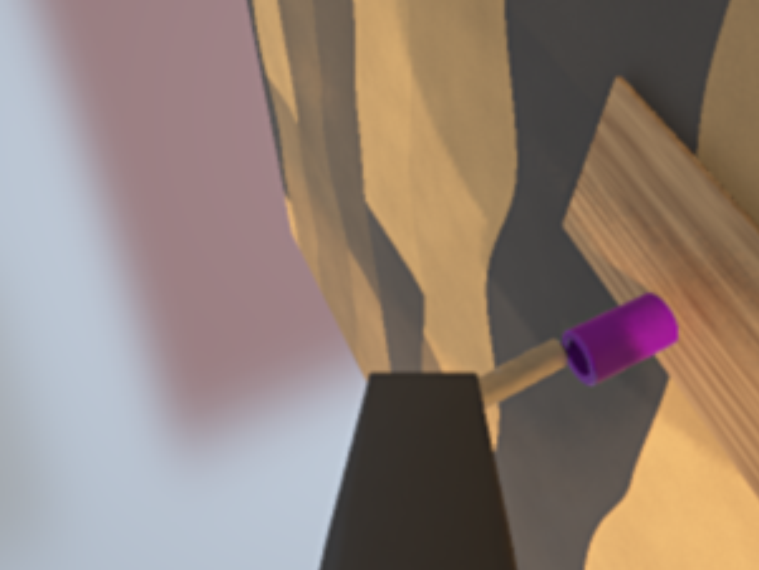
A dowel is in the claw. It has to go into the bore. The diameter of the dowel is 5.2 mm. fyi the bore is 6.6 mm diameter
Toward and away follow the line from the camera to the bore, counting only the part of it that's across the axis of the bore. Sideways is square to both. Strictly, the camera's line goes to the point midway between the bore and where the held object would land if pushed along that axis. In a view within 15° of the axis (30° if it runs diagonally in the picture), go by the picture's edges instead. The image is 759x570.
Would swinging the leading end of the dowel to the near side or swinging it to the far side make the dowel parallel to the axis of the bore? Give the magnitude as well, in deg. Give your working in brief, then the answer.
If it were straight, the dowel would be seen about 67° from end-on
It's seen about 64° from end-on
Its tail end leans 67 - 64 = 3° to the near side, so its leading end points to the far side
=> near side, 3°
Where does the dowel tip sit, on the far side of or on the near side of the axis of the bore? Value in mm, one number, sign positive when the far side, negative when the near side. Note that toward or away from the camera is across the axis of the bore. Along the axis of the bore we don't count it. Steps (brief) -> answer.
Leading end at [562, 350], bore at [577, 358]
Gap along the axis ≈ 1.2 mm
Pushed straight in, it lands at [567, 347]
Its miss has a component of 3.7 px to the far side
Scale that way ≈ 2.19 px/mm
Offset = 3.7 / 2.19 = 1.7 mm
=> +1.7
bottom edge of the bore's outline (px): [586, 376]
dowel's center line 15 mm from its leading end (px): [494, 386]
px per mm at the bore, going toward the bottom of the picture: 5.9
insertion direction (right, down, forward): [0.89, -0.28, 0.36]
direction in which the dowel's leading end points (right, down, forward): [0.86, -0.28, 0.41]
